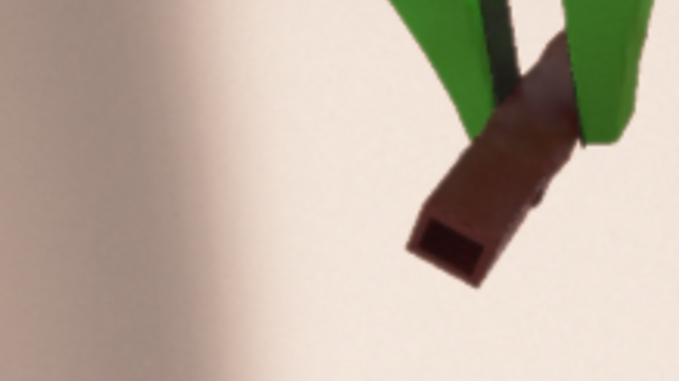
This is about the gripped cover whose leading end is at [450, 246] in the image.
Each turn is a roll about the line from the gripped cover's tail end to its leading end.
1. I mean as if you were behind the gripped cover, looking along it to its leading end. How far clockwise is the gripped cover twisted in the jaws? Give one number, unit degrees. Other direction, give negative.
-32

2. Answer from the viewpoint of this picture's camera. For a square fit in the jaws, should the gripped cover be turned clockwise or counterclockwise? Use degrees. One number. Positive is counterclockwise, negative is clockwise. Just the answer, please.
32

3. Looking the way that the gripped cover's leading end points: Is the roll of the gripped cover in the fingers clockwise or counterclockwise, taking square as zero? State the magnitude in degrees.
counterclockwise, 32°
